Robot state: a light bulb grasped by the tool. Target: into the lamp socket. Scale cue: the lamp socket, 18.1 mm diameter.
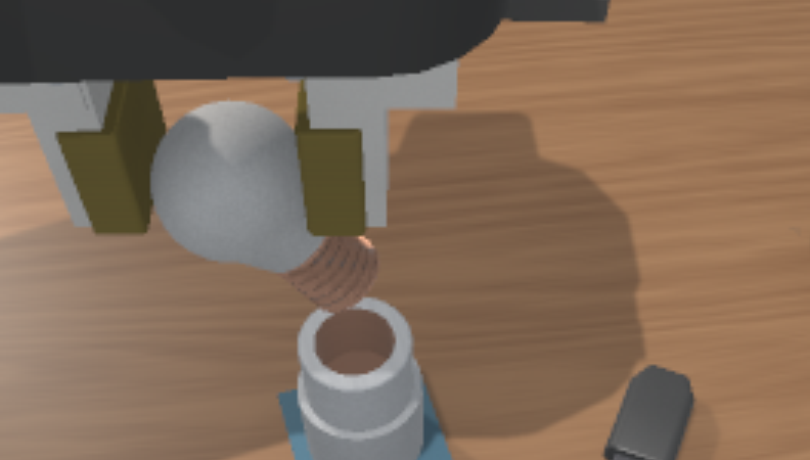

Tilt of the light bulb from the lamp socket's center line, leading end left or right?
right
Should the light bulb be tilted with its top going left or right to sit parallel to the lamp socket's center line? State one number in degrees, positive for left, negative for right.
-33
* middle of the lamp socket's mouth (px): [354, 341]
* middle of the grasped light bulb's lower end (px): [348, 278]
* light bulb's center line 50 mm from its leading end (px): [177, 137]
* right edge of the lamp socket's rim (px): [395, 336]
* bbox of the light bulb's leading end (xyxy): [319, 246, 379, 311]
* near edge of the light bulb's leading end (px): [350, 307]
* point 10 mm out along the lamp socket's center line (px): [351, 314]
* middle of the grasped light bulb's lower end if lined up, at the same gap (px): [347, 277]
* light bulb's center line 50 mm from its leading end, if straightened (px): [328, 95]
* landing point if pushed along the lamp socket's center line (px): [355, 342]
